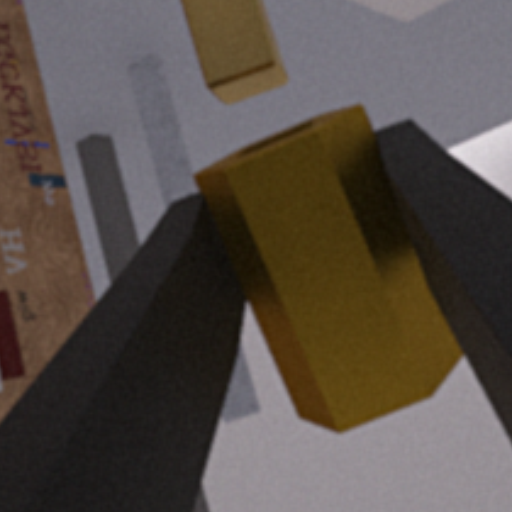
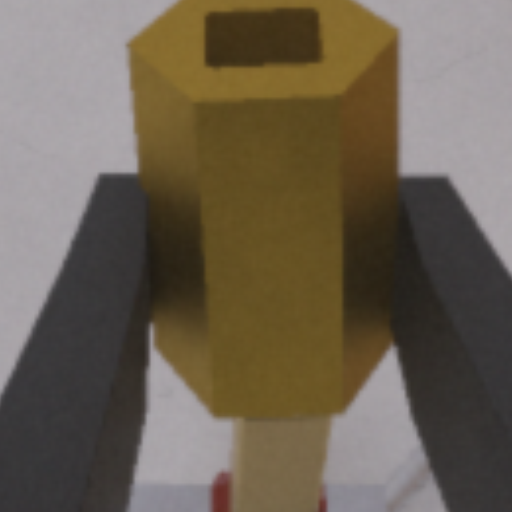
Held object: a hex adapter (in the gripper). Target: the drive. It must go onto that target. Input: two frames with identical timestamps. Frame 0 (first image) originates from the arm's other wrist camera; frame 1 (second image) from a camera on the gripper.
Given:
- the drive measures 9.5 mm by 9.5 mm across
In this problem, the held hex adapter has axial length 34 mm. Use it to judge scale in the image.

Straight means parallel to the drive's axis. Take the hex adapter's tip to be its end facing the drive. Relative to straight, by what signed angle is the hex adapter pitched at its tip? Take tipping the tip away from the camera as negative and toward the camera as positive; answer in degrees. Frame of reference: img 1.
+20°
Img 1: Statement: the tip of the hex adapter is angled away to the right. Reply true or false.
false
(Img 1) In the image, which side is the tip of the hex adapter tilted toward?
Left
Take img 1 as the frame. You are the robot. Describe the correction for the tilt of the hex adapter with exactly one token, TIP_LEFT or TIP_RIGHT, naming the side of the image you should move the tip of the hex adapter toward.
TIP_RIGHT
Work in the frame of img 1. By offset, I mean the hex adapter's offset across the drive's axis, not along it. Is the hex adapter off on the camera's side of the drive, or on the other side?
the camera's side
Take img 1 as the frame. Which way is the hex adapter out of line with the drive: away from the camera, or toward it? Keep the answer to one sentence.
It is out of line toward the camera.
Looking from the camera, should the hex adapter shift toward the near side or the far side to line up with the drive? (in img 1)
Far side
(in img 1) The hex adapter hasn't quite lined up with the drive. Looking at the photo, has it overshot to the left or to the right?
It has overshot to the right.
